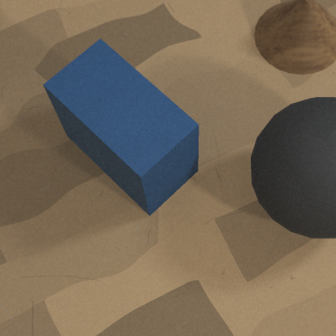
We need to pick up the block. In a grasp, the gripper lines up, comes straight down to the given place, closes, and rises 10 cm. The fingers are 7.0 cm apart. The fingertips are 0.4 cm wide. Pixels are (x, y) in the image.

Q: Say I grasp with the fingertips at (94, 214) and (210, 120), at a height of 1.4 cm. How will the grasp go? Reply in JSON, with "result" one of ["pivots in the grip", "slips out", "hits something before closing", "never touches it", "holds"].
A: {"result": "holds"}
